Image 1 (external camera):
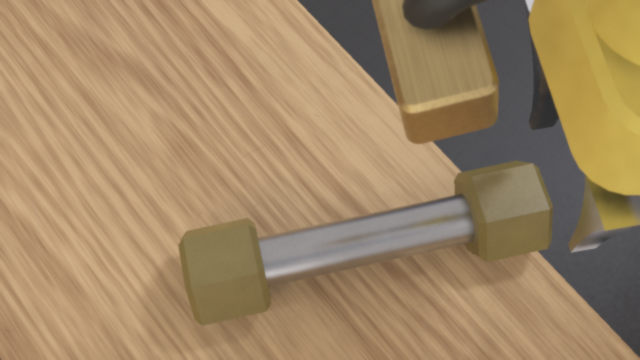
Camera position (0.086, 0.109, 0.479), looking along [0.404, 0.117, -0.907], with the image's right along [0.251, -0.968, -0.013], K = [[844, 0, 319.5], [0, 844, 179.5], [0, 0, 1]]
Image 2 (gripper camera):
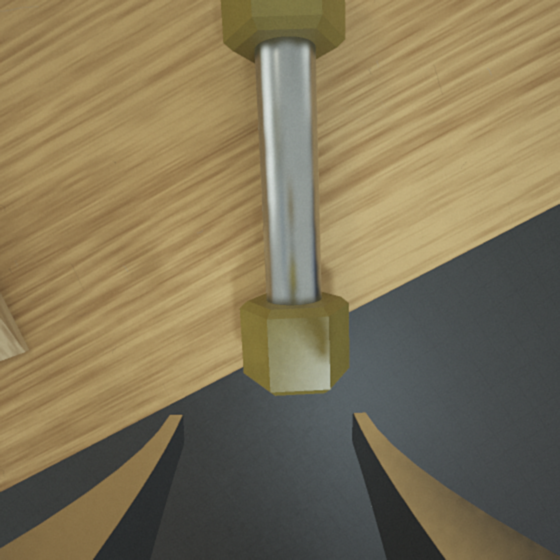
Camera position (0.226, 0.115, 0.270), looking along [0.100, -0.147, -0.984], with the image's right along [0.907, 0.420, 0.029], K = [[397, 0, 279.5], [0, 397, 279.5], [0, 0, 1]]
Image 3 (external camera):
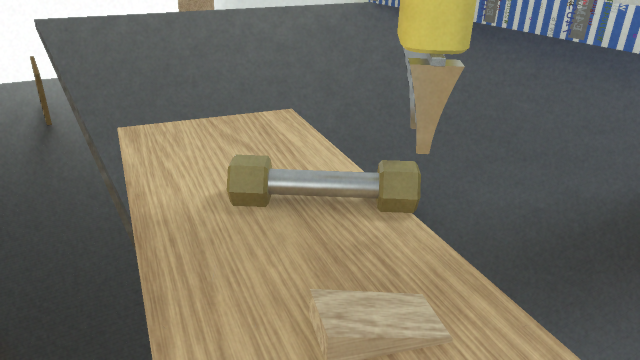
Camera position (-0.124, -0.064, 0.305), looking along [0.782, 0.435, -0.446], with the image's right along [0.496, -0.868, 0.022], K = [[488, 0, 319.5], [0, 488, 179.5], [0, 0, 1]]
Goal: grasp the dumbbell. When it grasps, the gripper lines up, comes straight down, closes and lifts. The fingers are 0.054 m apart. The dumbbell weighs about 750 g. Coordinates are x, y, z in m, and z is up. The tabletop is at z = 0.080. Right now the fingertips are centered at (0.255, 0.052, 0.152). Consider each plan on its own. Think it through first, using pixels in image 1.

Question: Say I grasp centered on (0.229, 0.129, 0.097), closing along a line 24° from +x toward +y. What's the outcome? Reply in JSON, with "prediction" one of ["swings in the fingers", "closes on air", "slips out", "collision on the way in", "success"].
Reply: Open fingertips: (355, 191) and (376, 295)
Their height above the table: 0.017 m
Way in: clear.
The fingers overlap it by 0.015 m from their tips.
Width at the pads: 0.024 m
Once gripped, the pads press on it head-on.
Weight: about 750 g
Center of mass: (365, 239), 0.000 m horizontally from the middle of where it's gripped
The pads can hold that.
Answer: {"prediction": "success"}

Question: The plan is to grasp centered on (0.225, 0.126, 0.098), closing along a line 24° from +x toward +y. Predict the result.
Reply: Open fingertips: (358, 199) and (380, 304)
Their height above the table: 0.018 m
Way in: clear.
The fingers overlap it by 0.014 m from their tips.
Width at the pads: 0.024 m
Once gripped, the pads press on it head-on.
Weight: about 750 g
Center of mass: (365, 239), 0.001 m horizontally from the middle of where it's gripped
The pads can hold that.
Answer: It's held firmly, and lifts cleanly.

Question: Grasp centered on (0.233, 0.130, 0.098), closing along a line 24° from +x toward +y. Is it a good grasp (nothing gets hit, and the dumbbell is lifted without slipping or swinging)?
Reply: Open fingertips: (353, 184) and (375, 287)
Their height above the table: 0.018 m
Way in: clear.
The fingers overlap it by 0.015 m from their tips.
Width at the pads: 0.024 m
Once gripped, the pads press on it head-on.
Weight: about 750 g
Center of mass: (365, 239), 0.000 m horizontally from the middle of where it's gripped
The pads can hold that.
Answer: Yes

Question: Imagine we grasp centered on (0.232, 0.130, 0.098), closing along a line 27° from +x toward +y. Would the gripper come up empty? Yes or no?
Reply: Open fingertips: (350, 186) and (377, 288)
Their height above the table: 0.018 m
Way in: clear.
The fingers overlap it by 0.015 m from their tips.
Width at the pads: 0.023 m
Once gripped, the pads press on it head-on.
Weight: about 750 g
Center of mass: (365, 239), 0.001 m horizontally from the middle of where it's gripped
The pads can hold that.
Answer: No

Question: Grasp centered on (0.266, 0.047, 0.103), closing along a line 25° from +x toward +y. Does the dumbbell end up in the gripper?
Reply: Open fingertips: (533, 158) and (565, 260)
Their height above the table: 0.023 m
Way in: clear.
The fingers overlap it by 0.017 m from their tips.
They only catch its edge, so the first finger pushes it aside.
Answer: No.

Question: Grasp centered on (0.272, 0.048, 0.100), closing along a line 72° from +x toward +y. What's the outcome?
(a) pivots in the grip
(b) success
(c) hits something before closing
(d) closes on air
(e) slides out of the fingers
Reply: Open fingertips: (498, 171) and (598, 226)
Their height above the table: 0.020 m
Way in: a finger hits the dumbbell at (498, 168).
Answer: c
